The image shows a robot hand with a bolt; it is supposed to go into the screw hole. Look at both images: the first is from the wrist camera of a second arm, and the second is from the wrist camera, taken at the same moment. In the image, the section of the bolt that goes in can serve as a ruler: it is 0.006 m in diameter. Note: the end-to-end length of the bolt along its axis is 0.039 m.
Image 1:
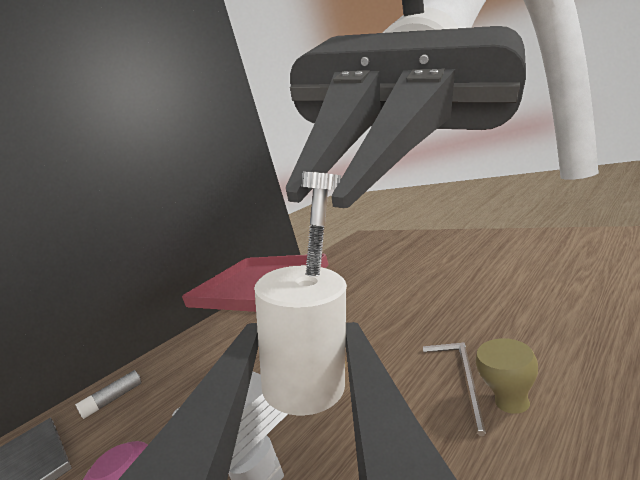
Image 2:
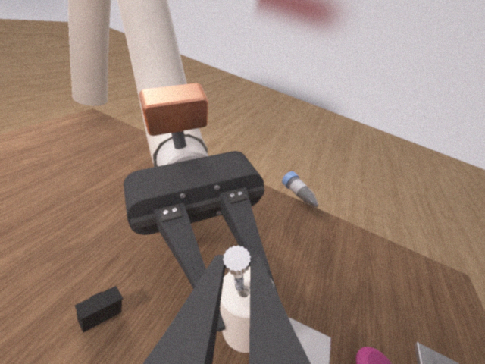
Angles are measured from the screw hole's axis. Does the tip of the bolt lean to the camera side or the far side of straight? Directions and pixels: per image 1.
It leans to the camera side, by 10°.
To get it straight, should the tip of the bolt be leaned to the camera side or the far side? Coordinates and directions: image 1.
Lean it 10° to the far side.
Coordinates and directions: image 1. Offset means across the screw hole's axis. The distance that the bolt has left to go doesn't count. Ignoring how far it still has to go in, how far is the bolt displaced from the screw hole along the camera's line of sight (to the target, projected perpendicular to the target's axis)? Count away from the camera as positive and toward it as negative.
-2.2 mm
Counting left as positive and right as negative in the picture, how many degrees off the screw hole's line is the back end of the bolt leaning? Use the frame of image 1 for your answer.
-6°
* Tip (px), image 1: (312, 274)
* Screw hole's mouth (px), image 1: (306, 281)
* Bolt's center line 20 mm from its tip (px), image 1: (317, 223)
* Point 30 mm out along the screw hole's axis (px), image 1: (304, 207)
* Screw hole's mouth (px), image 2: (244, 291)
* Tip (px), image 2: (239, 286)
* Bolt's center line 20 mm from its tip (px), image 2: (238, 273)
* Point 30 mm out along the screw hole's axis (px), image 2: (244, 261)
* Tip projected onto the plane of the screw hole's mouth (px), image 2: (239, 290)
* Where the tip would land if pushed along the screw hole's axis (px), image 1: (312, 283)
